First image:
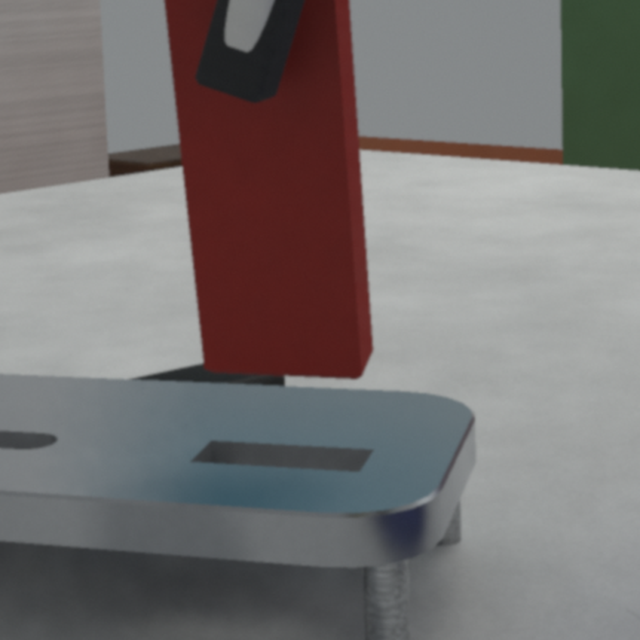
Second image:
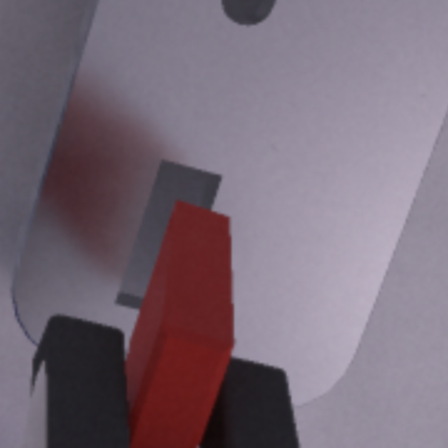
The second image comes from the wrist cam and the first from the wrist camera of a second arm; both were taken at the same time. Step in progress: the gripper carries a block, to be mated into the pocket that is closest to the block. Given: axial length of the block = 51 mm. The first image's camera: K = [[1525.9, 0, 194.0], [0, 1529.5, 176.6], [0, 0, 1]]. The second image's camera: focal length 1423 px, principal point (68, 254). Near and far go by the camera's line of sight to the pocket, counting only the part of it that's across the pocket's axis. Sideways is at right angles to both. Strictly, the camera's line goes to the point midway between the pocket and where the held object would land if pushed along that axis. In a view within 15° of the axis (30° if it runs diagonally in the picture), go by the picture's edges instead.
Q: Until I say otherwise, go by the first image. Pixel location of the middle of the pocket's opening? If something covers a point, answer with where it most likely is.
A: (282, 455)
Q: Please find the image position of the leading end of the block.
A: (289, 366)
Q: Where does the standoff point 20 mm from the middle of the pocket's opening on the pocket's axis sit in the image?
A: (276, 293)
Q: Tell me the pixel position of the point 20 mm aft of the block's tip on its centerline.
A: (275, 210)
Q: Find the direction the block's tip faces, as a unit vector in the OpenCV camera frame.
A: [0.10, 0.94, 0.32]
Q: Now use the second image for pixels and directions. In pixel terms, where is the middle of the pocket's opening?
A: (168, 240)
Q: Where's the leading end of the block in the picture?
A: (179, 276)
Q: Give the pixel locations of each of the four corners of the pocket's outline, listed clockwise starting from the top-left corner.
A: (161, 159), (222, 175), (174, 318), (114, 303)
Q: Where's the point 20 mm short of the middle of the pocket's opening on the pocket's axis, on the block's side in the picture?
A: (196, 291)
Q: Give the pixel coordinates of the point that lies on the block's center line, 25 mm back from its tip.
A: (173, 340)
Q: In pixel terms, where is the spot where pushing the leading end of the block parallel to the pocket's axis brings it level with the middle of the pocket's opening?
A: (164, 249)
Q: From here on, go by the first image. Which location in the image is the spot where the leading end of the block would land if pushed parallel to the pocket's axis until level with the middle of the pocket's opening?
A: (292, 456)
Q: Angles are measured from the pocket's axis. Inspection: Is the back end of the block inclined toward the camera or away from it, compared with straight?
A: The back end is inclined 12° toward the camera.
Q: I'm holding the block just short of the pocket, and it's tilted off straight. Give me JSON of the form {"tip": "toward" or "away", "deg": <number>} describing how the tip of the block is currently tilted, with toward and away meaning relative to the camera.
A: {"tip": "away", "deg": 12}
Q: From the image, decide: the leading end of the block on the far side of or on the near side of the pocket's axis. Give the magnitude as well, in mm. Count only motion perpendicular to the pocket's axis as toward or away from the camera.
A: 0 mm
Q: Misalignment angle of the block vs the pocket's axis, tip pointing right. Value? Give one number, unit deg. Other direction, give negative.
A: +3
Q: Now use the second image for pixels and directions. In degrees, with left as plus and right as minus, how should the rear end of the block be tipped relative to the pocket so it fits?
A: -9°
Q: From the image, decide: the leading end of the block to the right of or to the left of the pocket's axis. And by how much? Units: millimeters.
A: left, 1 mm
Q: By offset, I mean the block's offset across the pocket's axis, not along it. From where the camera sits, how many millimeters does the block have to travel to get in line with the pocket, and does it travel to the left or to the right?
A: 1 mm, to the right
